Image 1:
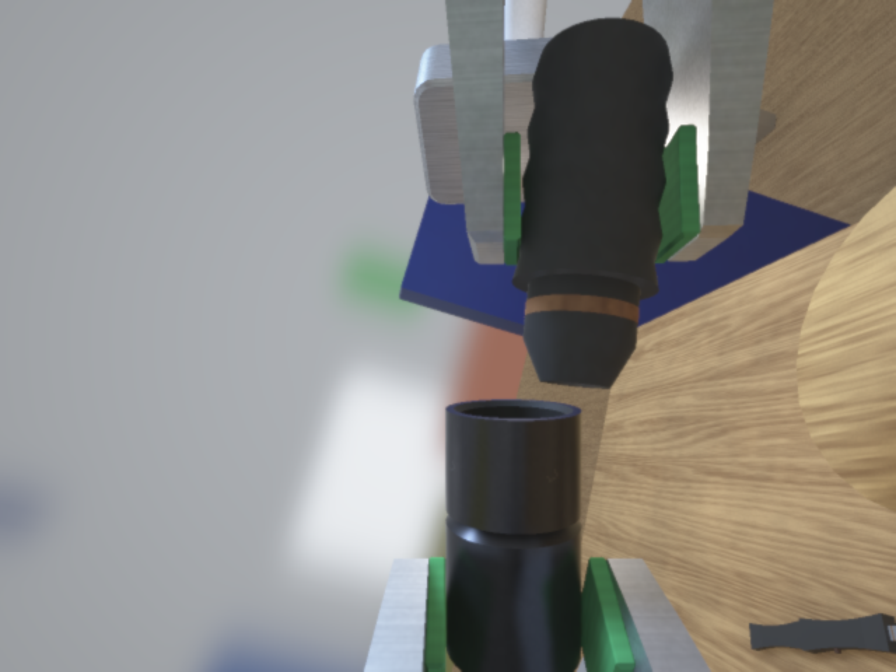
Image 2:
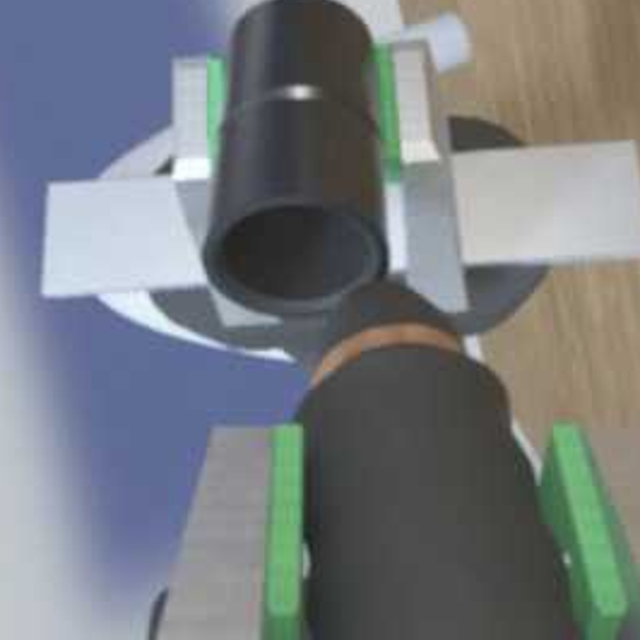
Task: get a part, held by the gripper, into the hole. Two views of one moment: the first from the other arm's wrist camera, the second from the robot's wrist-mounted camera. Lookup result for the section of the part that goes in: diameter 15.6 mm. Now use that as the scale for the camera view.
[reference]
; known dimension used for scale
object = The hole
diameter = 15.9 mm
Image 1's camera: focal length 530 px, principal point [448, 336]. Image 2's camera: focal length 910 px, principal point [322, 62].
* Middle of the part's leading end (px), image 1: [574, 384]
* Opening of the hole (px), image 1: [512, 408]
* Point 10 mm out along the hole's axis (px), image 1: [512, 341]
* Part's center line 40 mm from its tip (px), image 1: [597, 118]
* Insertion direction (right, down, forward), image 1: [0.00, 1.00, 0.02]
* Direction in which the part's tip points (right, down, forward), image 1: [-0.11, 0.99, -0.12]
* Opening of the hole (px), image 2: [296, 261]
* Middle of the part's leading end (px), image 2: [377, 314]
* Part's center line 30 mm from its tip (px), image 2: [438, 602]
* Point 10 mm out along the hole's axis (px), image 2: [294, 343]
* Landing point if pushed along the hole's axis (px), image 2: [376, 283]
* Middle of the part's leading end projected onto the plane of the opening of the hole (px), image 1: [574, 413]

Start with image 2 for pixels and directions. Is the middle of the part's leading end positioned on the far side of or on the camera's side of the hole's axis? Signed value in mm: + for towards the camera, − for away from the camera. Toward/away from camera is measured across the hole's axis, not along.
-4

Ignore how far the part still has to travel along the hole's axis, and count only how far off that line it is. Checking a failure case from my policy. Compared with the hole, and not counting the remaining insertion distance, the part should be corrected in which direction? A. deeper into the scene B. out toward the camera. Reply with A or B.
B

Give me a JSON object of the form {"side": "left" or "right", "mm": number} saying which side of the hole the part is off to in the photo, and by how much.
{"side": "right", "mm": 9}

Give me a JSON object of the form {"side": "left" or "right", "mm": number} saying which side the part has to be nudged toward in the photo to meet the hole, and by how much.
{"side": "left", "mm": 9}

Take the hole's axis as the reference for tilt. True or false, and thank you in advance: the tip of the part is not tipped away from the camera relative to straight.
False

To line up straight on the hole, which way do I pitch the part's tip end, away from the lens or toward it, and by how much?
Toward the lens, 9°

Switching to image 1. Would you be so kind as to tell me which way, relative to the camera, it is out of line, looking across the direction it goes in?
Toward the camera

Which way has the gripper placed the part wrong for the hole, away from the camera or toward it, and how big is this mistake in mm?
Toward the camera, 3 mm.

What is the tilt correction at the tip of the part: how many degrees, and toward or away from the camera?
9° away from the camera

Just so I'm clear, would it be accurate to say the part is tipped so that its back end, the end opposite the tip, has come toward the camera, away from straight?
No
